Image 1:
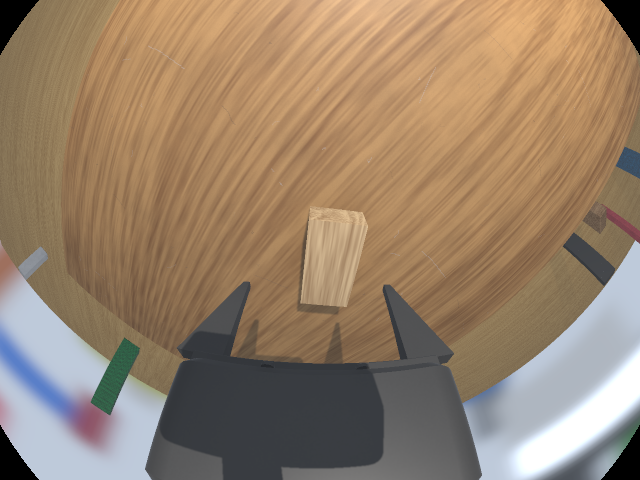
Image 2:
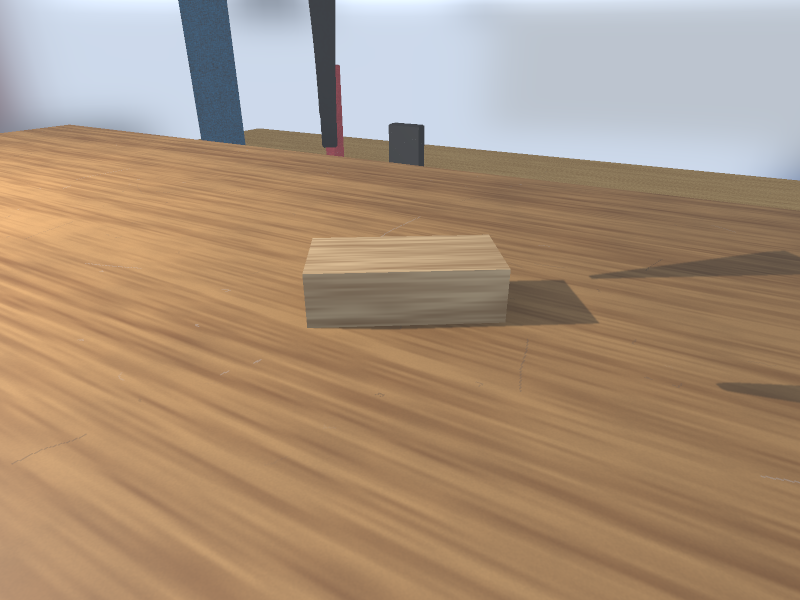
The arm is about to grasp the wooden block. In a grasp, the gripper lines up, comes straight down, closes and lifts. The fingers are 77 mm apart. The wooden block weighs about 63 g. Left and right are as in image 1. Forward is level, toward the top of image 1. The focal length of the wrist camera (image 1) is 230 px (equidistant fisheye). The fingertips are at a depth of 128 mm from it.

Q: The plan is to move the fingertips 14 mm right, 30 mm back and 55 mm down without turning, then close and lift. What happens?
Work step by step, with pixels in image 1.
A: Open fingertips: (288, 268) and (379, 269)
Their height above the table: 28 mm
Way in: clear.
Between the pads: nothing. They close 2 mm short of it.
Answer: The fingers miss it, and close on air.

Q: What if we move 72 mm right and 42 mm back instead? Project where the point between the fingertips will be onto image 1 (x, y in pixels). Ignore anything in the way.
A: (416, 326)

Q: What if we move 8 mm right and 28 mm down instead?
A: (329, 258)

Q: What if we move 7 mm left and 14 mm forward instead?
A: (303, 267)

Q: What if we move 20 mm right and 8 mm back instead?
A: (350, 297)
